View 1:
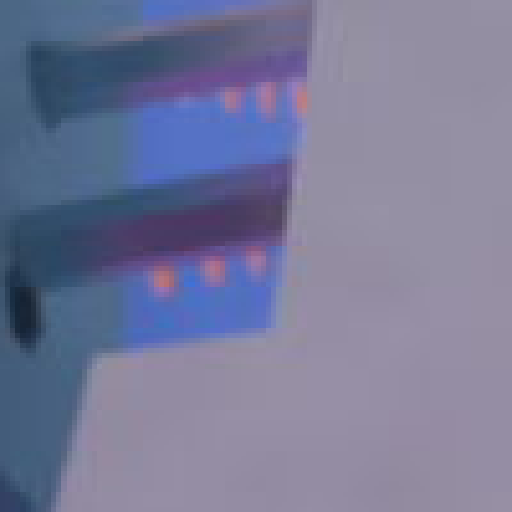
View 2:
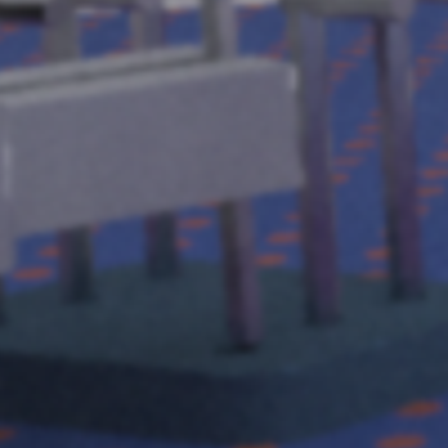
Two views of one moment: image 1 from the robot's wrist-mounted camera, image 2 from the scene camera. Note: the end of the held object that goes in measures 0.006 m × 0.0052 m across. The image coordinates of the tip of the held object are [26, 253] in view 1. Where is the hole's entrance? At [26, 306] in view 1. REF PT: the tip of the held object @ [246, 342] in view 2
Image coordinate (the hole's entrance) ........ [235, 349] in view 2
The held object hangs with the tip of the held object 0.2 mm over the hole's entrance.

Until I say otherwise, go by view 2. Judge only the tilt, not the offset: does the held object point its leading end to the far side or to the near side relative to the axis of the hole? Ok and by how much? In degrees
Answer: Near side, 2°
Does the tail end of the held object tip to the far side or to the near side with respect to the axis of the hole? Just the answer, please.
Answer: Far side
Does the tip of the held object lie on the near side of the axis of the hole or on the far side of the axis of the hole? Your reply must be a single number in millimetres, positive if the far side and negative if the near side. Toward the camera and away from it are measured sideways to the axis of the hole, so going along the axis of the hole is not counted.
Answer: 3
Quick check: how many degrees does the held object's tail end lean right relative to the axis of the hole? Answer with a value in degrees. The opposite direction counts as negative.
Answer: -1
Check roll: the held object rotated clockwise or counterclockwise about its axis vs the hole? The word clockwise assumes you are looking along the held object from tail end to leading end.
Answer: Counterclockwise
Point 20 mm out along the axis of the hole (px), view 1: [301, 261]
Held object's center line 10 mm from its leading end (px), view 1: [159, 227]
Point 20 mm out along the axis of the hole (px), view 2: [227, 225]
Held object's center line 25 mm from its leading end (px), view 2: [232, 187]
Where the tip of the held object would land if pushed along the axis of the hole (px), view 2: [246, 344]
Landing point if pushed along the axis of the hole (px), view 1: [23, 253]
